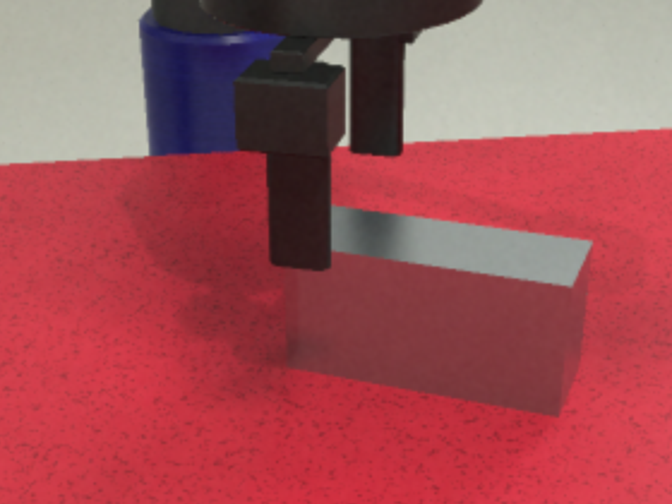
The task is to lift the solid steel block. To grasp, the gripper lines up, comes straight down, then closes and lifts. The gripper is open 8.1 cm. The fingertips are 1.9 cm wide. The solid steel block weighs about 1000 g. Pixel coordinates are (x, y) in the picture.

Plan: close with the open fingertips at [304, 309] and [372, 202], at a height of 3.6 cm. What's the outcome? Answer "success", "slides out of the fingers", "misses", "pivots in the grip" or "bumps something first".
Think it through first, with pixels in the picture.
Way in: clear.
The fingers overlap it by 0.9 cm from their tips.
Width at the pads: 3.3 cm
Once gripped, the pads press on it about 5° from head-on.
Weight: about 1000 g
Center of mass: [434, 306], 3.2 cm horizontally from the middle of where it's gripped
That's more twist than the pads can resist.
Answer: pivots in the grip
